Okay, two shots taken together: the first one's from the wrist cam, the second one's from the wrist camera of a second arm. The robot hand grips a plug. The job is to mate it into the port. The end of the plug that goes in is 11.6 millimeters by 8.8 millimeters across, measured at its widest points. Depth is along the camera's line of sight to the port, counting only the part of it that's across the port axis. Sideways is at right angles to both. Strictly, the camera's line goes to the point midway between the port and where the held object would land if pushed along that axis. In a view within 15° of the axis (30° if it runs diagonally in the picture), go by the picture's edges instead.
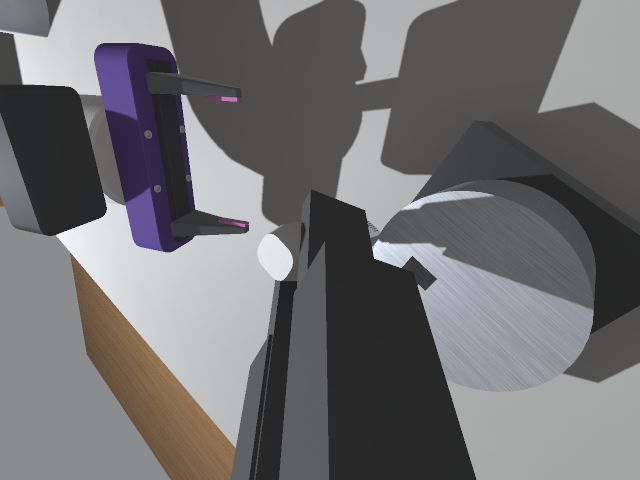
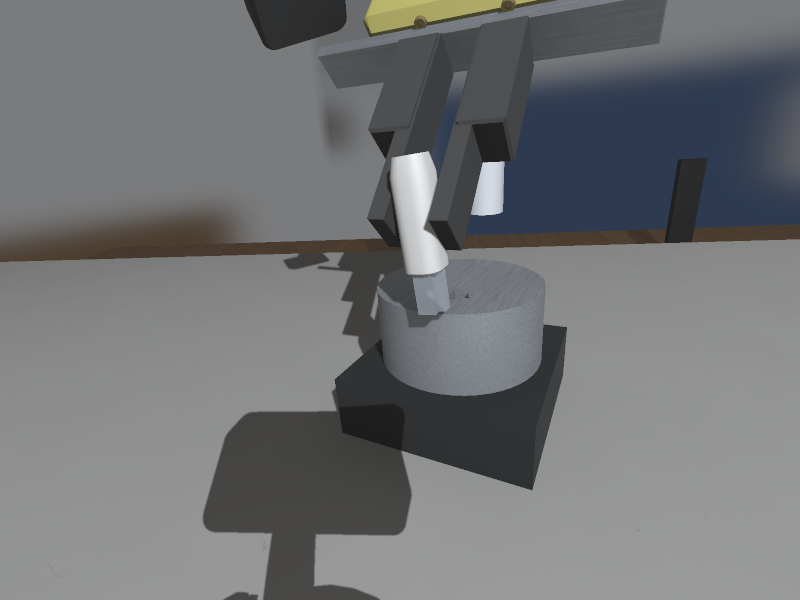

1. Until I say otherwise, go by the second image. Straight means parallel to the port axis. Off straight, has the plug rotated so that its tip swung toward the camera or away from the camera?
Toward the camera

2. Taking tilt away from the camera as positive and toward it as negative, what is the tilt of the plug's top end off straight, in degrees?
+2°

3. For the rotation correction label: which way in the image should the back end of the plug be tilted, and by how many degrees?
Right, 6°

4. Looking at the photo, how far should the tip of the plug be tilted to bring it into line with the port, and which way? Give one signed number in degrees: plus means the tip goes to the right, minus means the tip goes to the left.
-6°

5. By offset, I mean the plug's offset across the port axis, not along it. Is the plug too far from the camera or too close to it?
Too close to the camera, by 23 mm.

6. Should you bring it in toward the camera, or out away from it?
Out away from it

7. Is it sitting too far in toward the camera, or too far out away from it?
Too far in toward the camera

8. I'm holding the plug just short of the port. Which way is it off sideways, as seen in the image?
Left.

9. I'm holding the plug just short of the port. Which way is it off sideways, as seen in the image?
Left.
